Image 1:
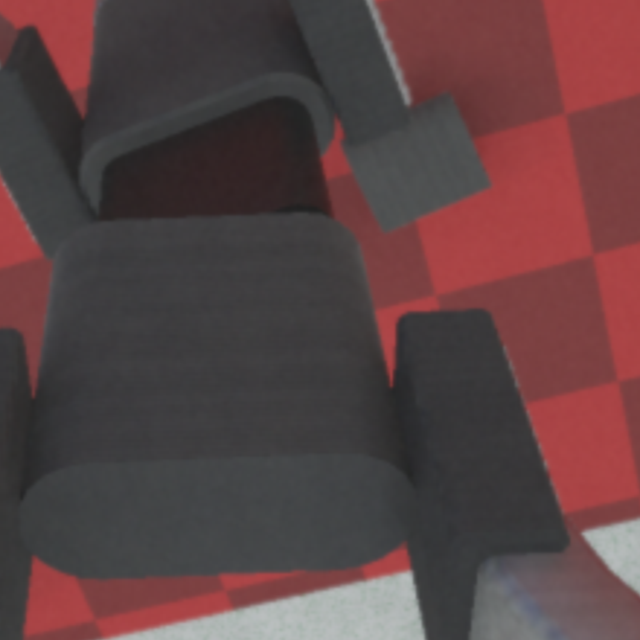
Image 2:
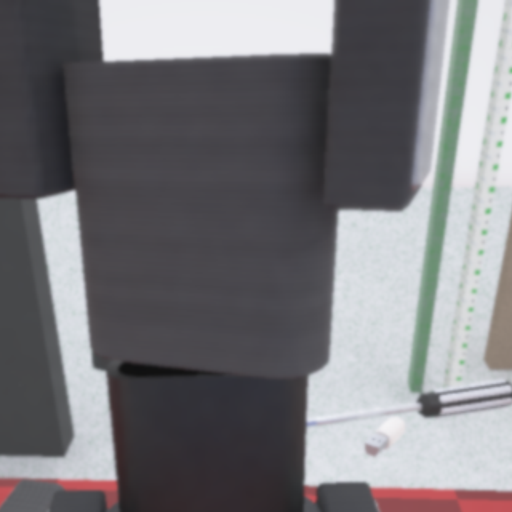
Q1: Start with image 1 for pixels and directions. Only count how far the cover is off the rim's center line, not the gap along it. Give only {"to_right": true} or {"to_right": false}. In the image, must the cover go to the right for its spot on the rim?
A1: {"to_right": true}
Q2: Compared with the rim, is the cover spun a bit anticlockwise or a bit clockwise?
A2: clockwise
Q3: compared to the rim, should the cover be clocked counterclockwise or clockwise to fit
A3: counterclockwise
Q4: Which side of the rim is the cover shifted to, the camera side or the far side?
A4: The camera side, 2 mm.
